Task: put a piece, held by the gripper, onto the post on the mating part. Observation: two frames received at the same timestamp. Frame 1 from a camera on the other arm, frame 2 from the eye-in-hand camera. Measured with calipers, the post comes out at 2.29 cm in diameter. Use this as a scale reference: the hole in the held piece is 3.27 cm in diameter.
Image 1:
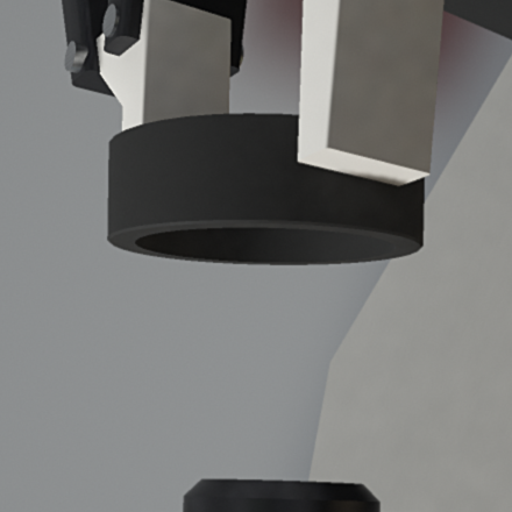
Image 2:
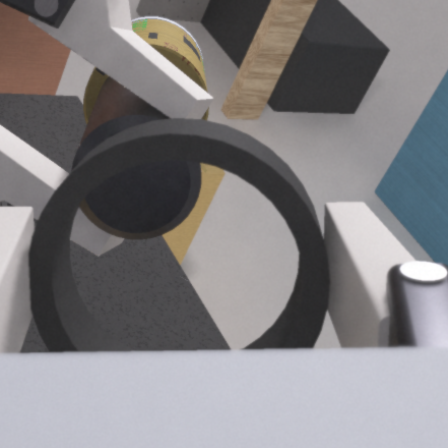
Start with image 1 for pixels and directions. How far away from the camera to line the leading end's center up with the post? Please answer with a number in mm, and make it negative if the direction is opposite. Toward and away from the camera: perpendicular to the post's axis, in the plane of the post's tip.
-7.5
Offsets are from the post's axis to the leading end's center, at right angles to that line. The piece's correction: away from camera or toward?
Toward the camera.
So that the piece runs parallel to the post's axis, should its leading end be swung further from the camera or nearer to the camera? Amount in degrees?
Nearer, 6°
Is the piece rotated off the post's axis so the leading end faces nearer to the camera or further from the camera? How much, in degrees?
Further, 6°
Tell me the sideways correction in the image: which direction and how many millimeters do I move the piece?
Right, 2.9 mm
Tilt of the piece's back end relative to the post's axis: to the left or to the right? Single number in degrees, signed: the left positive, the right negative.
+1
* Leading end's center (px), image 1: [265, 247]
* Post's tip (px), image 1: [282, 481]
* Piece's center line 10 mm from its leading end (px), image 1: [266, 167]
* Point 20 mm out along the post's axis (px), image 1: [287, 312]
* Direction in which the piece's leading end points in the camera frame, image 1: [-0.02, 1.00, 0.02]
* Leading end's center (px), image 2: [183, 254]
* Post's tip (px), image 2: [136, 182]
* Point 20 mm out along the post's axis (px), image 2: [130, 222]
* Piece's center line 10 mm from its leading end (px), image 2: [177, 278]
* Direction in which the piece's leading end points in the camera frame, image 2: [0.07, -0.19, 0.98]
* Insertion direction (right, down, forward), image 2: [-0.01, -0.25, 0.97]
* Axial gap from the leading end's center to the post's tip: 29.5 mm
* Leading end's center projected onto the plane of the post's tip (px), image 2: [181, 189]
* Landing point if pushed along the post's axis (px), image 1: [257, 481]
